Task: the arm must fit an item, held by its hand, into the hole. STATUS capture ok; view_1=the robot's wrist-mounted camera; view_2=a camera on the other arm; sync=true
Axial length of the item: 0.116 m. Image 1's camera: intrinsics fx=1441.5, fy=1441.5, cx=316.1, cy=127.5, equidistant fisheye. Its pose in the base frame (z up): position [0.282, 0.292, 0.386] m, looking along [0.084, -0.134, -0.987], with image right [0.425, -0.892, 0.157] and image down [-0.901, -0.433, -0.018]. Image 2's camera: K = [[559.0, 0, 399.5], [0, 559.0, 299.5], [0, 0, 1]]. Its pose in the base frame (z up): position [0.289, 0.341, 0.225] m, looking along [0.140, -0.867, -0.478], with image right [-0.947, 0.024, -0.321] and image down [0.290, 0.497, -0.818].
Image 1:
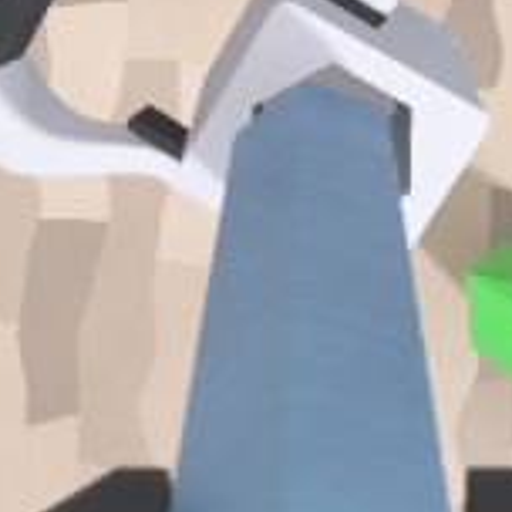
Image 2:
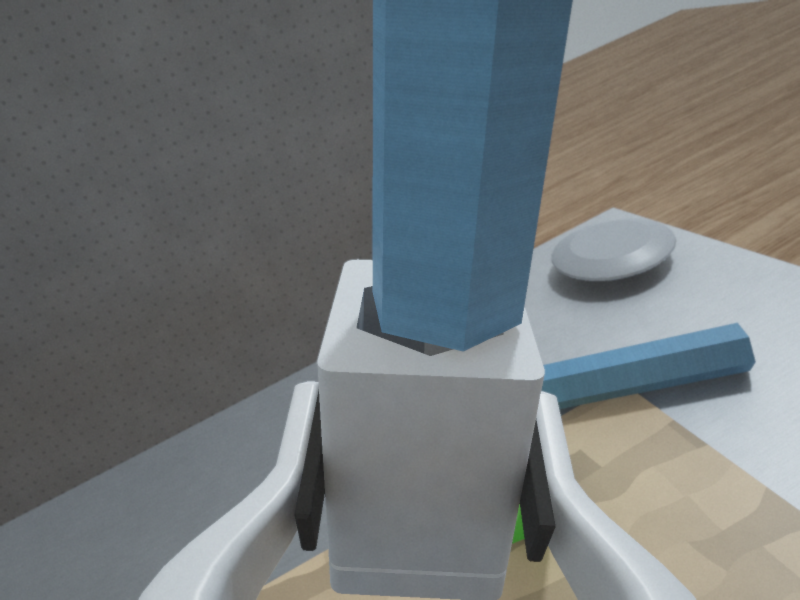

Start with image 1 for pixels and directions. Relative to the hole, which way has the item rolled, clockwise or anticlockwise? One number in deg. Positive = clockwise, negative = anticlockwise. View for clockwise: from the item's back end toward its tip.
-11
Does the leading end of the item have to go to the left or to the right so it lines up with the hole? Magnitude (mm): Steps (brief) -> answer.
Tip at (317, 162), hole at (332, 150)
Gap along the axis ≈ 1.3 mm
Pushed straight in, it lands at (317, 160)
Its miss has a component of 14.5 px to the left
Scale that way ≈ 6.8 px/mm
Offset = 14.5 / 6.8 = 2.1 mm
Answer: 2.1 mm right
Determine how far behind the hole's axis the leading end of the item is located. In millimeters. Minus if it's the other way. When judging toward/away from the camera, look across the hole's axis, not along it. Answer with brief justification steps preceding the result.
Image 1: tip at (317, 162), hole at (332, 150)
Image 2: tip at (443, 306), hole at (429, 309)
Let g be the gap along the axis, d the offset away from image 1's camera, and s the offset to the right in image 1
s ≈ -2.1 mm
In image 1 it looks 1.7 mm out along the axis: 0.31 g + 0.95 d + 0.02 s = 1.7
In image 2 it looks 0.6 mm out along the axis: 0.86 g + 0.28 d + 0.42 s = 0.6
Solving: g = 1.3 mm, d = 1.4 mm
Answer: 1.4
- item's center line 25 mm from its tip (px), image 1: (317, 224)
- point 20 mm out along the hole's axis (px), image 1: (333, 197)
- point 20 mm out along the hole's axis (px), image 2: (436, 195)
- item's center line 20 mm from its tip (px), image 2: (452, 190)
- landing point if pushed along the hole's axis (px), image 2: (443, 313)
